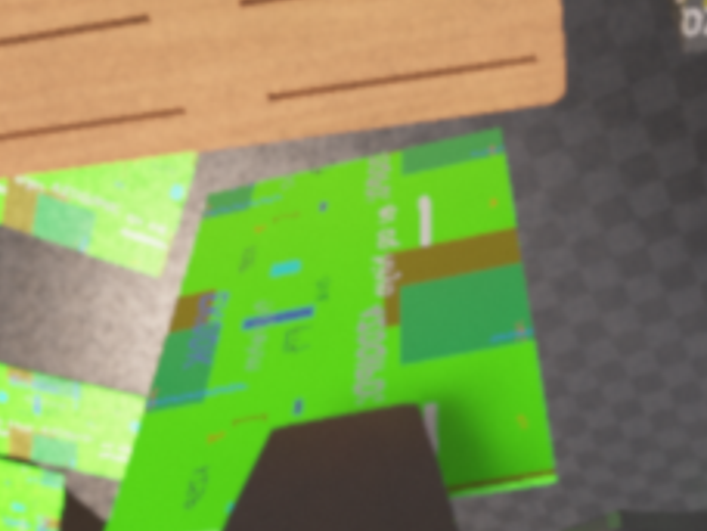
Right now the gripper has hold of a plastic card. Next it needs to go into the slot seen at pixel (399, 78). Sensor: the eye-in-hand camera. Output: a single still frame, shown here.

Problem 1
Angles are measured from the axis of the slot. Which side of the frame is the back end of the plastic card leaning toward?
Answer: Right
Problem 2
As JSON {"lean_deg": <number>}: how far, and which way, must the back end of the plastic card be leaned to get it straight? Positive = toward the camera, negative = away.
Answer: {"lean_deg": -6.7}
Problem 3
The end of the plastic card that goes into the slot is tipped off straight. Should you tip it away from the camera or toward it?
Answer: toward
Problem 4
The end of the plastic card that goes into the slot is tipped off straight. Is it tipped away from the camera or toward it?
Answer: away
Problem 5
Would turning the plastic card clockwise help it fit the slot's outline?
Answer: Yes.
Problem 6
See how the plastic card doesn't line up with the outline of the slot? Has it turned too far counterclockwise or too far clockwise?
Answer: counterclockwise
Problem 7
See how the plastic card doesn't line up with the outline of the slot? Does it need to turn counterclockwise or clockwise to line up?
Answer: clockwise
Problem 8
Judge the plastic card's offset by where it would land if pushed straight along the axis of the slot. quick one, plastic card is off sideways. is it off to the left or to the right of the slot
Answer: to the left
